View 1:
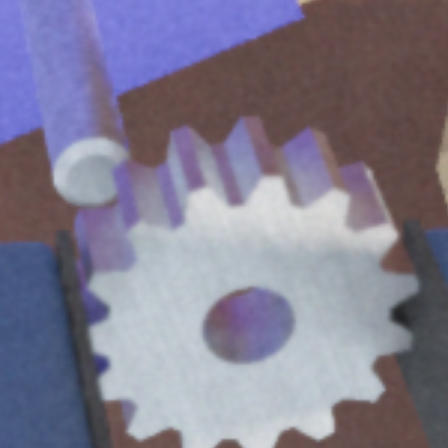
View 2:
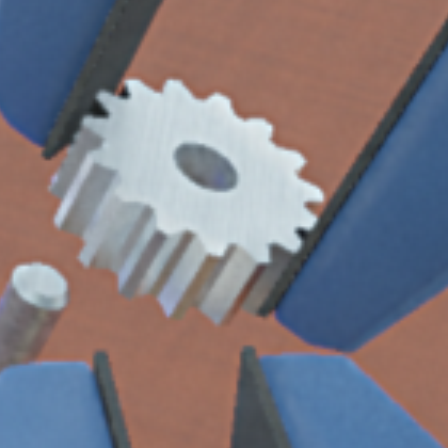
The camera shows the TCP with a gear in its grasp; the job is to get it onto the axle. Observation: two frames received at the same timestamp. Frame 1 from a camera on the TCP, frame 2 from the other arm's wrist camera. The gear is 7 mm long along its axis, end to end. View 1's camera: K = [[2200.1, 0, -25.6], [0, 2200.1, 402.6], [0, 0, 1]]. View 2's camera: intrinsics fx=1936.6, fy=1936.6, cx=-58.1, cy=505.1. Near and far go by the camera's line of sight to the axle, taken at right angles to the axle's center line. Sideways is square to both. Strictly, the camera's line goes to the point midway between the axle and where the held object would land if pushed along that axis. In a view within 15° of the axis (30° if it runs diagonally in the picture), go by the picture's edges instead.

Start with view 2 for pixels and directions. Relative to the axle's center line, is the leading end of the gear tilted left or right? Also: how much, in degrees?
0 degrees
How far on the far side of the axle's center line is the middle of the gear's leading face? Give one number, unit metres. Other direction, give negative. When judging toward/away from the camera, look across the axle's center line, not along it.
-0.001
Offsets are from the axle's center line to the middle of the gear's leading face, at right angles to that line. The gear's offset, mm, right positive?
7 mm
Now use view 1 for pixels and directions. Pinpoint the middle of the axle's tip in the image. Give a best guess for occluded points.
(94, 179)
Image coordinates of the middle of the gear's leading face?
(228, 261)
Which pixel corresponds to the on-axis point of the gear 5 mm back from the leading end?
(241, 305)
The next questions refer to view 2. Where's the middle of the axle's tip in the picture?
(45, 280)
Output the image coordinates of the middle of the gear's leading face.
(168, 231)
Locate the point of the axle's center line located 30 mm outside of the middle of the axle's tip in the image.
(190, 4)
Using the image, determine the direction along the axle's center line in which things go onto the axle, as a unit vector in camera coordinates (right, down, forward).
[-0.33, 0.63, 0.71]
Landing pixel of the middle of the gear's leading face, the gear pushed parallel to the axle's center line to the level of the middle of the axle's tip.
(113, 326)
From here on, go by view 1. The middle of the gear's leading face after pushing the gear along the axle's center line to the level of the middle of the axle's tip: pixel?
(201, 170)
